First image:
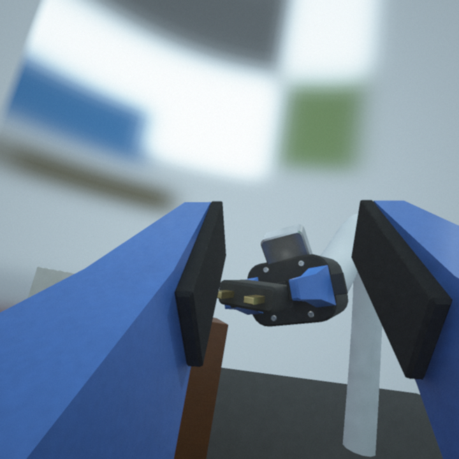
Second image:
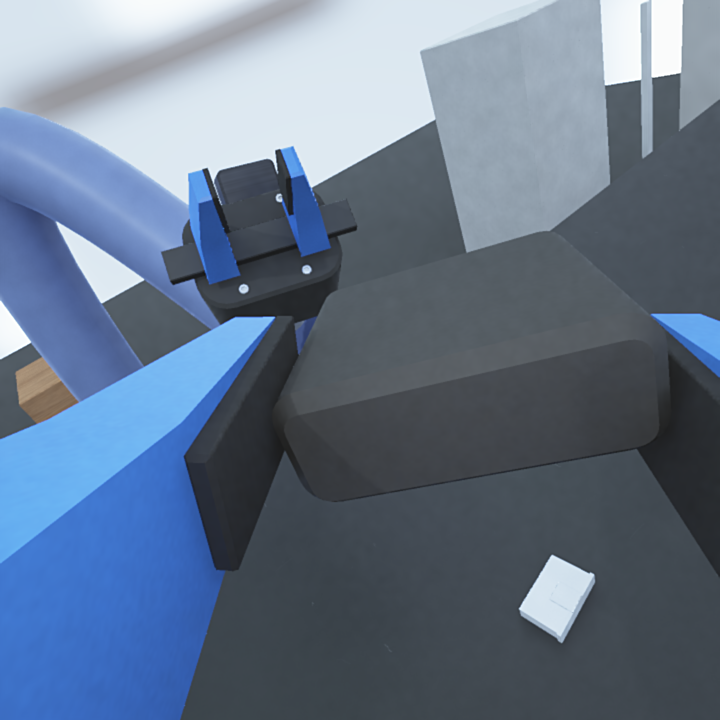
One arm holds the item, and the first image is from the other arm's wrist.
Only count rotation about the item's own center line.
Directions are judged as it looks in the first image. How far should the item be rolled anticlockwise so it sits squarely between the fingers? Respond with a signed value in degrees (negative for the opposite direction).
15.6
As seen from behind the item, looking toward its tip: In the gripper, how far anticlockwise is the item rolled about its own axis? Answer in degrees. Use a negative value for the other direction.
15.6
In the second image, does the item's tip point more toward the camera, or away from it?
away
